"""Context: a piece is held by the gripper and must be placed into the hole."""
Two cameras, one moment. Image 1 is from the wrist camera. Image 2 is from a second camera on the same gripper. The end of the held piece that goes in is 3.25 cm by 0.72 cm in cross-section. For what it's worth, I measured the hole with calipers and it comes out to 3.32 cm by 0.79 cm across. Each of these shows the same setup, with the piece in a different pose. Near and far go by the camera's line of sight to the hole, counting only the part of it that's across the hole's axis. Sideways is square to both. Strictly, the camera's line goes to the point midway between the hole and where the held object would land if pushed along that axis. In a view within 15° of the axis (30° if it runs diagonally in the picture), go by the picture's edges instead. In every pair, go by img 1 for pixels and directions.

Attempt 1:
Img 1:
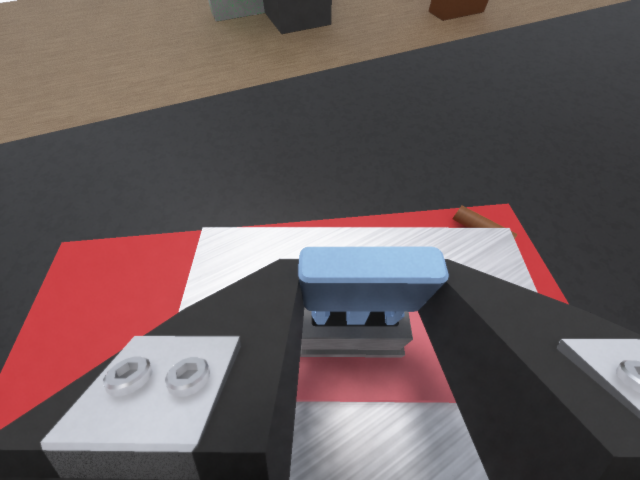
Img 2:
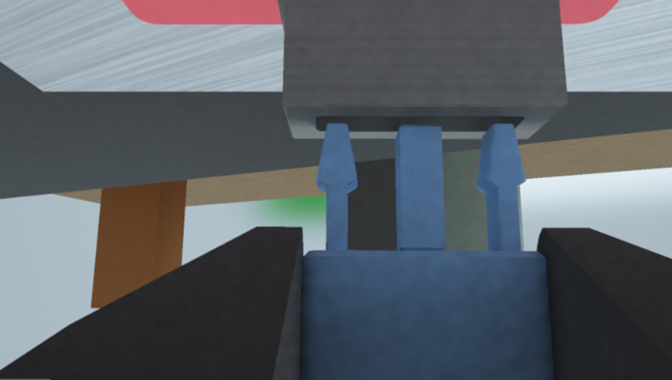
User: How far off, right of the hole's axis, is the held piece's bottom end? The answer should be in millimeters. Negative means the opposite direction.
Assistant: 0.0
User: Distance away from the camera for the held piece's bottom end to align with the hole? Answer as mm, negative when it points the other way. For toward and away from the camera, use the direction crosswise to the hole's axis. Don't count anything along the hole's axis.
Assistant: 0.0
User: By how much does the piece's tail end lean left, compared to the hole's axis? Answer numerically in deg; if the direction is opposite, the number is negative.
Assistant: 0
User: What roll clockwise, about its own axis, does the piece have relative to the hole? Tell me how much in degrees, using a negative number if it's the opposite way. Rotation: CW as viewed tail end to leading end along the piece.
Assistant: 0
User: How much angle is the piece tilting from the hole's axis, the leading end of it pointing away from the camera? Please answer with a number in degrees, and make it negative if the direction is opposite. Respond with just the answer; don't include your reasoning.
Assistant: 0
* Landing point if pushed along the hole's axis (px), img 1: (354, 316)
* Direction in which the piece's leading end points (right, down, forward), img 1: [0.01, 0.53, 0.85]

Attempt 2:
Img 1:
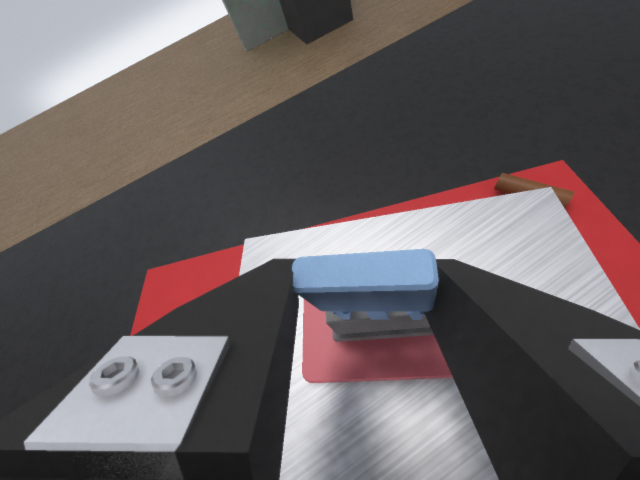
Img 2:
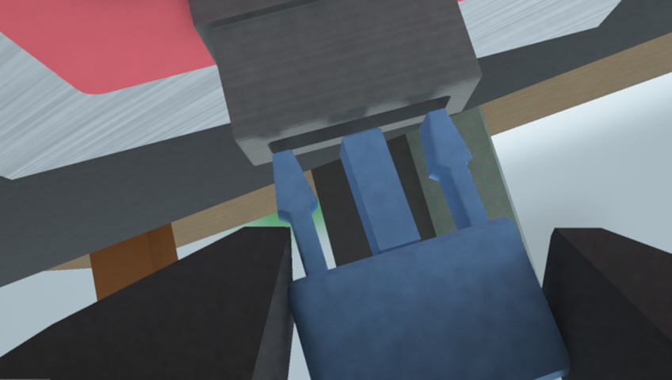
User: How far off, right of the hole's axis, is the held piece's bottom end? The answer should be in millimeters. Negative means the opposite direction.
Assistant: 0.3
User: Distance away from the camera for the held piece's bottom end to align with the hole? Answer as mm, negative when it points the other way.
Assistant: 6.8
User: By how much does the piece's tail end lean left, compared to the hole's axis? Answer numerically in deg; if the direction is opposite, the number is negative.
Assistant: 3
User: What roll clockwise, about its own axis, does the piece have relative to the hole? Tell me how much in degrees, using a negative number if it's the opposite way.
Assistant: 6
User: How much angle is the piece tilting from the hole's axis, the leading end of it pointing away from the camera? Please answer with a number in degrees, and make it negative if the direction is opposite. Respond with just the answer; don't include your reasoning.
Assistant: 4
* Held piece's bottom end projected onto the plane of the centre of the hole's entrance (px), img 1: (380, 313)
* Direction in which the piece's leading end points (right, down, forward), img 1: [0.31, 0.44, 0.84]

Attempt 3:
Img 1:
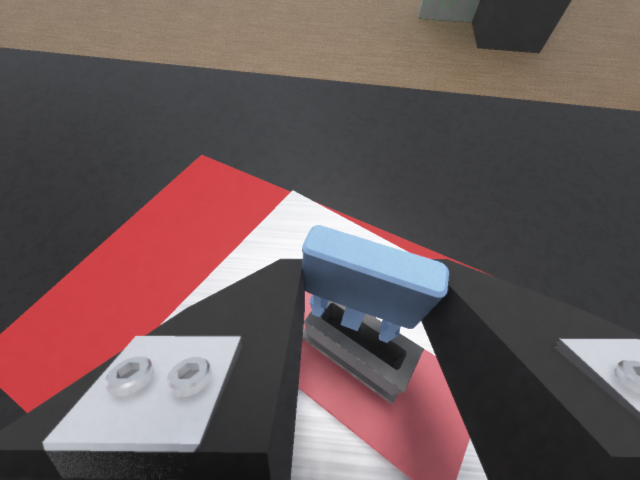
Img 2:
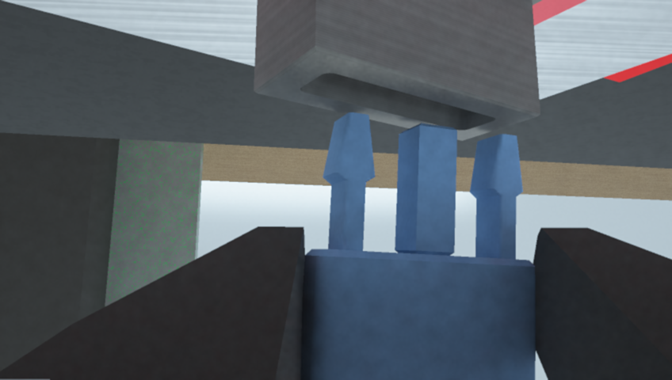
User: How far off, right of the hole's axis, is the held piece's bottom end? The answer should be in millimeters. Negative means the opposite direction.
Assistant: -5.7
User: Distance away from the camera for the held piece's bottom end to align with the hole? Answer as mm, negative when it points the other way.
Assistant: -2.6
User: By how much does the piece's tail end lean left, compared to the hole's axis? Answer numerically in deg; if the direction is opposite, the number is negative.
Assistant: 0
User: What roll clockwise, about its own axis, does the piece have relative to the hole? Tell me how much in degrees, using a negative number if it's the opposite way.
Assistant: -14
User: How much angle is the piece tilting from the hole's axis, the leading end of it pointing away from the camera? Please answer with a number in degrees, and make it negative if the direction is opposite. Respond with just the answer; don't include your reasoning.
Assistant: -5
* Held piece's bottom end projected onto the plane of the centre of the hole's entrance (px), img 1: (351, 321)
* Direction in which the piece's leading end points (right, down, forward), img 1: [-0.04, 0.59, 0.80]
